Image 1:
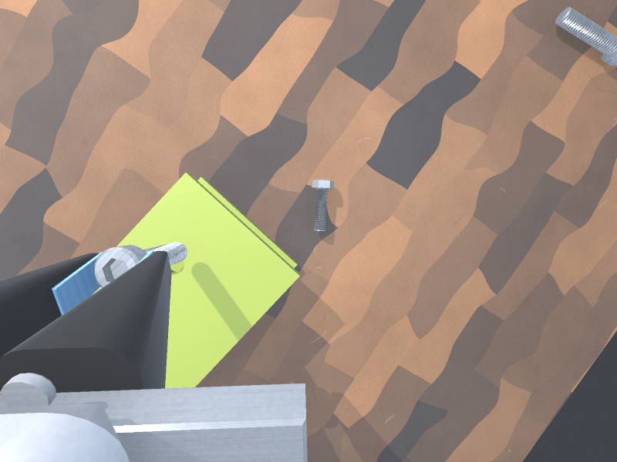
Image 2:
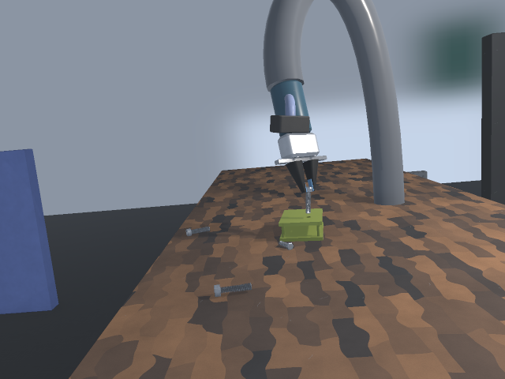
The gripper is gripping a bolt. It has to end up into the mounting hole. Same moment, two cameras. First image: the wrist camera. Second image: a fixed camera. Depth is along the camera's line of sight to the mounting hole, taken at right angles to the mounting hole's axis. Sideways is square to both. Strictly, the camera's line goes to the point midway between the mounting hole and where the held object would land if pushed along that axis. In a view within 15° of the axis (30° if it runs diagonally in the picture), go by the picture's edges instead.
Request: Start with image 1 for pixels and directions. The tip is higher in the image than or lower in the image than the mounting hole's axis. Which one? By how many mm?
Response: 3 mm higher

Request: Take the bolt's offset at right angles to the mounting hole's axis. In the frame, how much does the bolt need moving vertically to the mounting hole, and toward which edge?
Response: 3 mm, toward the bottom edge

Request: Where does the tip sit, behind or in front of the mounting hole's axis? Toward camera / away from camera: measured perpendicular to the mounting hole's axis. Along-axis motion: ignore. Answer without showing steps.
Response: In front

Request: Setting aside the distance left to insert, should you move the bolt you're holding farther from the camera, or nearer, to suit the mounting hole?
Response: Farther

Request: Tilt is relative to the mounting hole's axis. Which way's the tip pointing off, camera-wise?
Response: Toward the camera.

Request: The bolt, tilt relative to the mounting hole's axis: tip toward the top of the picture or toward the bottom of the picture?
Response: Down
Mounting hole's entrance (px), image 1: (173, 264)
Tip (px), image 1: (177, 252)
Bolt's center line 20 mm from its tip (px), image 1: (152, 259)
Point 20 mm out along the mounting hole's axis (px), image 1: (153, 275)
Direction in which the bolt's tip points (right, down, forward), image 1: [-0.02, -0.05, 1.00]
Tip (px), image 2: (308, 212)
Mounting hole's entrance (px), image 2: (308, 217)
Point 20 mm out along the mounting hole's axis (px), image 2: (307, 204)
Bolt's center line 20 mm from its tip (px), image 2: (308, 200)
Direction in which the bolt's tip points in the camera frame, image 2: [0.02, 0.99, 0.16]
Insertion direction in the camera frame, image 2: [0.08, 0.98, 0.16]
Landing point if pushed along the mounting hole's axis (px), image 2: (308, 218)
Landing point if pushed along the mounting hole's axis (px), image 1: (184, 248)

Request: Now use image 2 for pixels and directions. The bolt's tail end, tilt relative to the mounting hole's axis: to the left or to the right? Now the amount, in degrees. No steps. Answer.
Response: 4 degrees right

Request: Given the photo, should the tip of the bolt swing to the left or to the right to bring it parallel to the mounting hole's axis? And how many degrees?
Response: 4 degrees right
